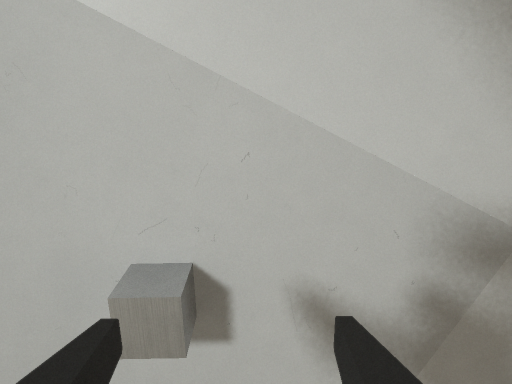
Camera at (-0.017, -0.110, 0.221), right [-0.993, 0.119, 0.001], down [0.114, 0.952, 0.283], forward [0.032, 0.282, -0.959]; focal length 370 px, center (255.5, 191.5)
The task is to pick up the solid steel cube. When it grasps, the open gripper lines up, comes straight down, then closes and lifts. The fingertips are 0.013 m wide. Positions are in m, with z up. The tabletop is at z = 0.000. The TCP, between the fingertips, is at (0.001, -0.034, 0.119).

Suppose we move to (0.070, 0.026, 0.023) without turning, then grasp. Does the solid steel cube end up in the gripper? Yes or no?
Yes

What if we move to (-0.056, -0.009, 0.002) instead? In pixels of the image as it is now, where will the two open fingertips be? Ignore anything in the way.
(280, 239) and (388, 238)

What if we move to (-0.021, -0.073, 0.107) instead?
(173, 201) and (386, 198)

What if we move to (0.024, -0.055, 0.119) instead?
(30, 285) and (253, 283)

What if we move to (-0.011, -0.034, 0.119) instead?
(157, 330) and (371, 328)

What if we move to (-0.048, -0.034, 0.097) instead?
(269, 283) and (453, 281)

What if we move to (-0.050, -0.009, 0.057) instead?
(274, 284) and (413, 283)

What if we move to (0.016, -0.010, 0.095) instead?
(117, 349) and (288, 347)
